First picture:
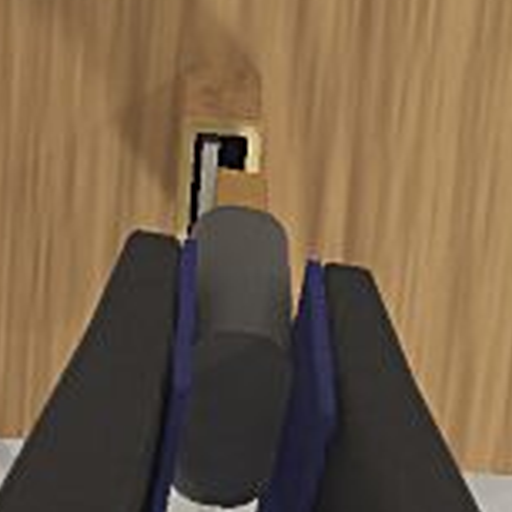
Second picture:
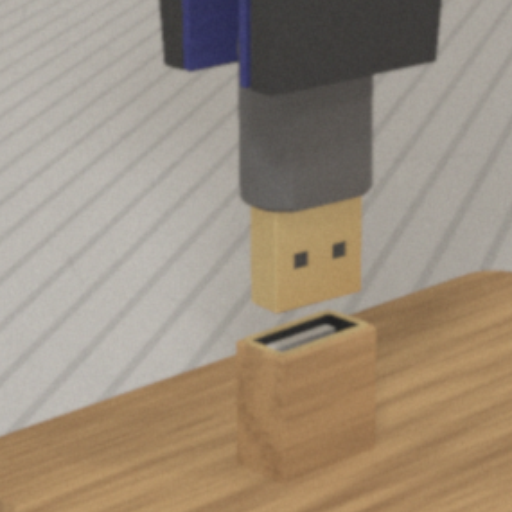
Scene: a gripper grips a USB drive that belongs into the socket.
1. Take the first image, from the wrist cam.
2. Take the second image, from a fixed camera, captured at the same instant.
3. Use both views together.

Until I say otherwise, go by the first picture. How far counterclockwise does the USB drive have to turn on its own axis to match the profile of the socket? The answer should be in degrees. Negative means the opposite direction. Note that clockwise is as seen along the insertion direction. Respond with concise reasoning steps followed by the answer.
Across its tip, its midline runs from [205, 228] to [255, 236]
Matched to the socket, that would run from [205, 230] to [255, 234]
So it's rolled about 6° clockwise
So: +6

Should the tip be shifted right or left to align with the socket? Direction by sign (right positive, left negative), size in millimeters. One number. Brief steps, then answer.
Tip at [230, 232], socket at [216, 197]
Gap along the axis ≈ 5.0 mm
Pushed straight in, it lands at [230, 211]
Its miss has a component of 13.9 px right
Scale that way ≈ 10.98 px/mm
Offset = 13.9 / 10.98 = 1.3 mm
So: -1.3

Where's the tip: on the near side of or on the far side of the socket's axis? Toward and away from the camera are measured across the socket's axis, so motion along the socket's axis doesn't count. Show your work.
The first picture: tip at [230, 232], socket at [216, 197]
The second picture: tip at [306, 297], socket at [306, 332]
Let g be the gap along the axis, d the offset away from the first picture's camera, and s the offset to the right in the first picture
s ≈ 1.3 mm
In the first picture it looks 3.1 mm out along the axis: 0.36 g + 0.93 d - 0.01 s = 3.1
In the second picture it looks 3.9 mm out along the axis: 0.93 g - 0.29 d - 0.25 s = 3.9
Solving: g = 5.0 mm, d = 1.4 mm
So: far side

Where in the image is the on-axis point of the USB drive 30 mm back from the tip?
[229, 382]

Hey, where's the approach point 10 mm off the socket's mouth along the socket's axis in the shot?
[215, 238]

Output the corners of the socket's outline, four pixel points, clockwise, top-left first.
[195, 131], [248, 135], [237, 261], [185, 257]

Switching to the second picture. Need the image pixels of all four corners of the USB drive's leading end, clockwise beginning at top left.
[250, 303], [335, 280], [362, 291], [276, 315]

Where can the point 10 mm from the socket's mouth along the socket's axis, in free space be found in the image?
[305, 249]

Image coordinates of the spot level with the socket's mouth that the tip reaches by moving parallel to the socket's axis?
[306, 339]
